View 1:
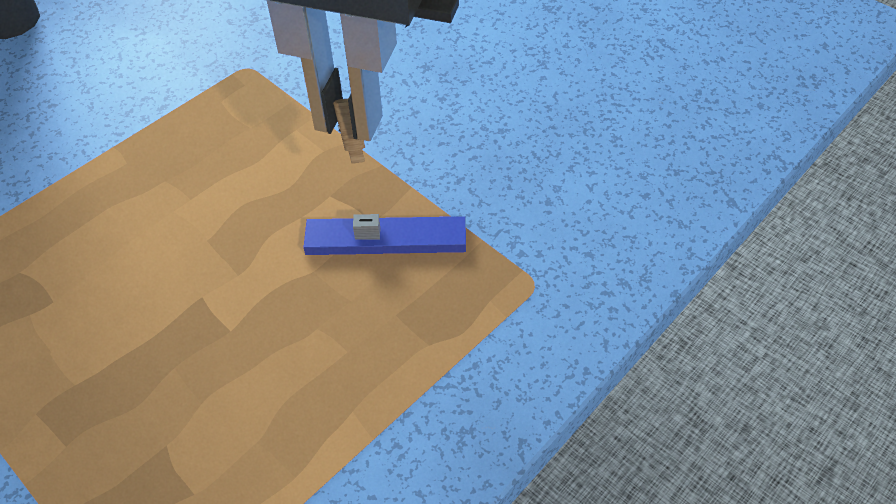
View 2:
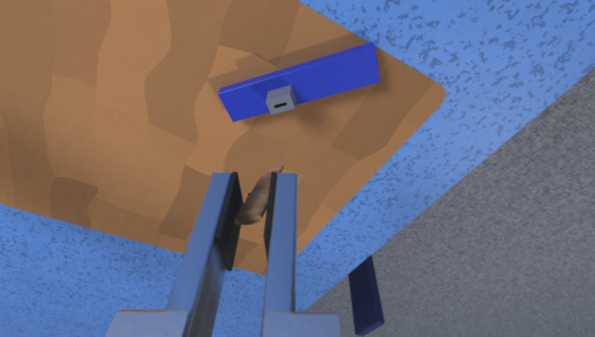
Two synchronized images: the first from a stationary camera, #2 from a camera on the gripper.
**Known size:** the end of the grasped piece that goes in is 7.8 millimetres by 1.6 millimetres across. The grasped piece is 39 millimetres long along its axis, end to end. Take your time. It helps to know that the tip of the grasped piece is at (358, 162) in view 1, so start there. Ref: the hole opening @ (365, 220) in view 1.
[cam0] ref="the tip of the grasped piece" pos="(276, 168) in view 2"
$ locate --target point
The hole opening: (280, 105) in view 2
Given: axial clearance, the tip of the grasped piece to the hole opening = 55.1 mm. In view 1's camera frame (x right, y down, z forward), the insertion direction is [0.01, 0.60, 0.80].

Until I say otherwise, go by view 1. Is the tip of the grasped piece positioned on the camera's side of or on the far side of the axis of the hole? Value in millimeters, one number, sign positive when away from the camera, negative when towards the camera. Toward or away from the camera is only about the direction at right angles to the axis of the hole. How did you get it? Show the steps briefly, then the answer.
View 1: tip at (358, 162), hole at (365, 220)
View 2: tip at (276, 168), hole at (280, 105)
Let g be the gap along the axis, d the offset away from view 1's camera, and s the offset to the right in view 1
s ≈ 0.4 mm
In view 1 it looks 32.9 mm out along the axis: 0.63 g + 0.77 d = 32.9
In view 2 it looks 29.2 mm out along the axis: 0.5 g - 0.71 d - 0.5 s = 29.2
Solving: g = 55.3 mm, d = -2.5 mm
So: -2.5

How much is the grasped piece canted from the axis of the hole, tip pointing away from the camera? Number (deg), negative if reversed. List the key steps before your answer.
Tip at (358, 162)
30 mm back along its center line: (347, 115)
If it were straight, that would be at (352, 123)
The difference has a component of 10.8 px away from the camera
At about 1.31 px/mm, that's 10.8 / 1.31 = 8.2 mm
Its tail end leans asin(8.2 / 30) = 16° that way, so its tip points towards the camera
So: -16

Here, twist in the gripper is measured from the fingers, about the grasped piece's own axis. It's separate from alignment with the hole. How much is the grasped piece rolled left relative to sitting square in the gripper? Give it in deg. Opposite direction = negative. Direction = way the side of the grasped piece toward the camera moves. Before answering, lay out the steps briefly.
Across its tip, its midline runs from (351, 163) to (364, 161)
Square in the fingers, that would run from (351, 161) to (364, 162)
So it's rolled about 19° right
So: -19
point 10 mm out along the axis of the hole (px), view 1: (364, 209)
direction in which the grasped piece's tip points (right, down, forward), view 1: [0.13, 0.78, 0.61]
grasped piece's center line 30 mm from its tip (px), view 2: (255, 205)
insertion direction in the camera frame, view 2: [0.02, -0.67, 0.74]
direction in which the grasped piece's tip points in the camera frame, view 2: [0.21, -0.48, 0.85]
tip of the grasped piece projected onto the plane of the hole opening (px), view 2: (283, 108)
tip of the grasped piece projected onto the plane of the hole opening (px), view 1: (367, 223)

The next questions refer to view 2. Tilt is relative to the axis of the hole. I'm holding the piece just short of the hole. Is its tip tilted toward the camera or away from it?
Away from the camera.

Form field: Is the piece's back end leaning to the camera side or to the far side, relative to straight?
The back end leans 11° to the camera side.
